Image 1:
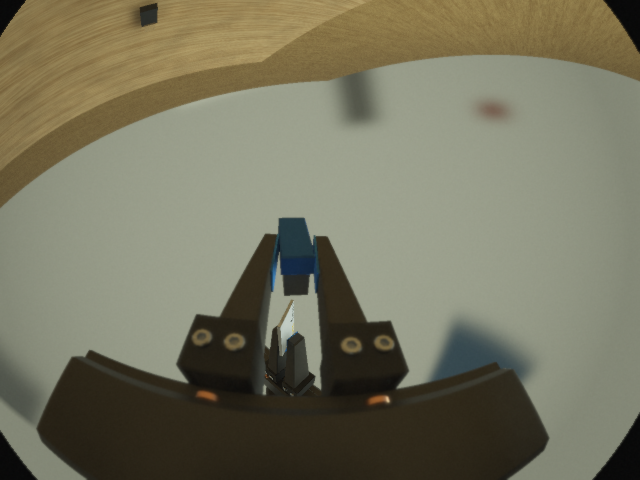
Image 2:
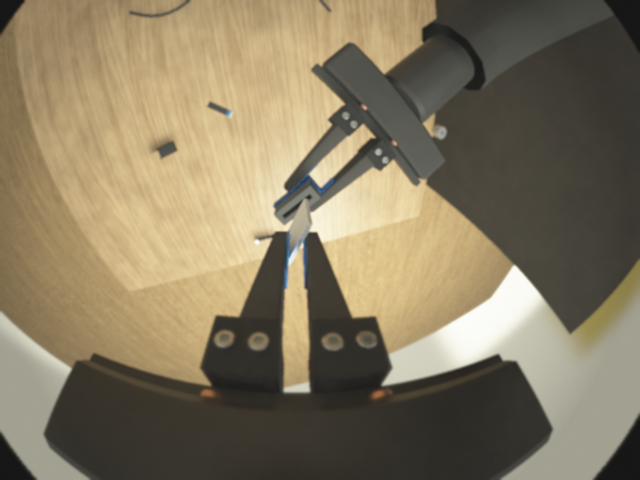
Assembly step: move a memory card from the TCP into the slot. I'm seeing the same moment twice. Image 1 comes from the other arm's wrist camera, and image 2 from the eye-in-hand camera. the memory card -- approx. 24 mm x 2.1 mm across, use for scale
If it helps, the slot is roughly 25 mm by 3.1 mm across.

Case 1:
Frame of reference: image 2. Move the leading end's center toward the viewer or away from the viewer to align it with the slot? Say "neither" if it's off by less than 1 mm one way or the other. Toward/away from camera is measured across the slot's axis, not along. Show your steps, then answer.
Image 2: leading end at (296, 216), slot at (296, 206)
Image 1: leading end at (286, 312), slot at (292, 273)
Let g be the gap along the axis, d the offset away from image 2's camera, and s the offset to the right in image 2
s ≈ 0.2 mm
In image 2 it looks 5.7 mm out along the axis: 0.37 g + 0.93 d = 5.7
In image 1 it looks 24.0 mm out along the axis: 0.77 g - 0.48 d + 0.43 s = 24.0
Solving: g = 27.9 mm, d = -5.0 mm
Answer: Away

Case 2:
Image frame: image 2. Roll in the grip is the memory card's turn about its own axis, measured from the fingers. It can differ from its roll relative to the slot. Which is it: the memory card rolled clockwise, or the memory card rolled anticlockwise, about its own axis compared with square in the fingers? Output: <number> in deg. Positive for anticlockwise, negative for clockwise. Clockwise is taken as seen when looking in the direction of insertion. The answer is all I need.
-24

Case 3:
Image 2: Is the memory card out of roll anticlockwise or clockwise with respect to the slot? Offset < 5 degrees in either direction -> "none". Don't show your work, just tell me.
Anticlockwise
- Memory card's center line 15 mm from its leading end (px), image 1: (286, 327)
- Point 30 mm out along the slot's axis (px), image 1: (291, 310)
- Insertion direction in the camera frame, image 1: [0.08, -0.86, -0.50]
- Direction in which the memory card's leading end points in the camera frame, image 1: [0.06, -0.88, -0.47]
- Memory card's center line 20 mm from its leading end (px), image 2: (297, 232)
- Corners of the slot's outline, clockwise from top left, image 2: (281, 215), (309, 194), (312, 197), (284, 218)
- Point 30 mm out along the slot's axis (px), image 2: (296, 226)
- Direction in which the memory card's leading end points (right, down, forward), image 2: [-0.10, -0.47, 0.88]
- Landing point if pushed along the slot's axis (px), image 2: (297, 199)
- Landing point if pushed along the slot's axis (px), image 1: (286, 277)
